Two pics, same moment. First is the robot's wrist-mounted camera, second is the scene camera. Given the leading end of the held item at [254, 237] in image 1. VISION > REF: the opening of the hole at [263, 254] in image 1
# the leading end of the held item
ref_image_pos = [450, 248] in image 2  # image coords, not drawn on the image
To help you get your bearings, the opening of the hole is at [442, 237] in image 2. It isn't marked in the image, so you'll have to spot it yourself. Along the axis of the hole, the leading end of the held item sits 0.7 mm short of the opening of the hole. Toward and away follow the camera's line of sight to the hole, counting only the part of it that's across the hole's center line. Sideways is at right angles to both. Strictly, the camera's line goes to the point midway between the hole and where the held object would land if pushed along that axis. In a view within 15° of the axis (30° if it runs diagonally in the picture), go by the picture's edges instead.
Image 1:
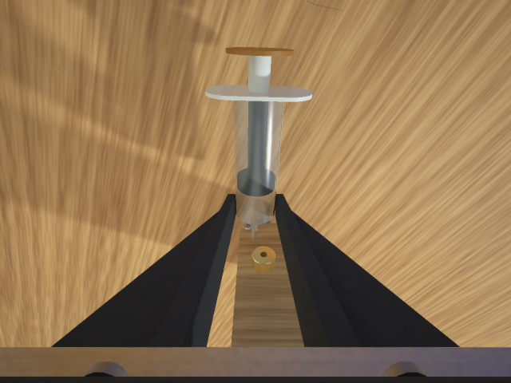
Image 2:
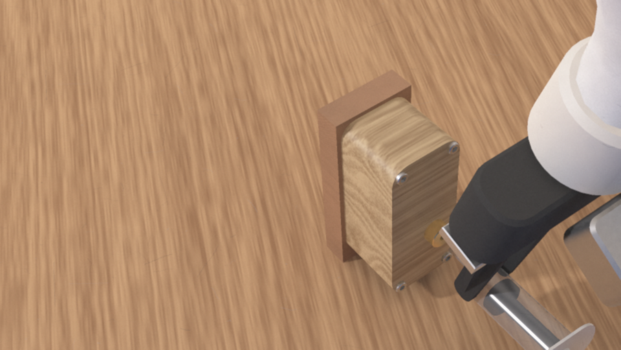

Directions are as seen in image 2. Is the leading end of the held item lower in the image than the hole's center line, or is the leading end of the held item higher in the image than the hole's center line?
lower
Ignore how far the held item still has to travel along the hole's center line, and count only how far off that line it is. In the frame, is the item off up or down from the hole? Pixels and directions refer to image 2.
down
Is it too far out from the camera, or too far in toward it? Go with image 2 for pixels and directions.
Too far out from the camera, 14 mm.
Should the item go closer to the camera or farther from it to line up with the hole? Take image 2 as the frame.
Closer
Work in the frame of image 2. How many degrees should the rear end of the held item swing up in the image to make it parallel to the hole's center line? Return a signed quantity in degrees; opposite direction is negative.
0.9
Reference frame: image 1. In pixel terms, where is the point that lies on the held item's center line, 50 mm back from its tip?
[256, 165]
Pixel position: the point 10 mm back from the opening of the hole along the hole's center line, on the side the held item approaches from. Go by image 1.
[264, 242]
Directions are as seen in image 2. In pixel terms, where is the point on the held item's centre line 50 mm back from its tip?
[513, 308]
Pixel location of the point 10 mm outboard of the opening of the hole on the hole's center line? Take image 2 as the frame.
[455, 248]
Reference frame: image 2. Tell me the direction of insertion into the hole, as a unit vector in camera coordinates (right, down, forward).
[-0.59, -0.57, 0.58]
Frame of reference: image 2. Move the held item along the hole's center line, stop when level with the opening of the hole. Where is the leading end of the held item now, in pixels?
[449, 247]
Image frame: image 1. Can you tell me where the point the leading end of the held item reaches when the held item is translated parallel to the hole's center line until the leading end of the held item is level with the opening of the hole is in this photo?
[254, 238]
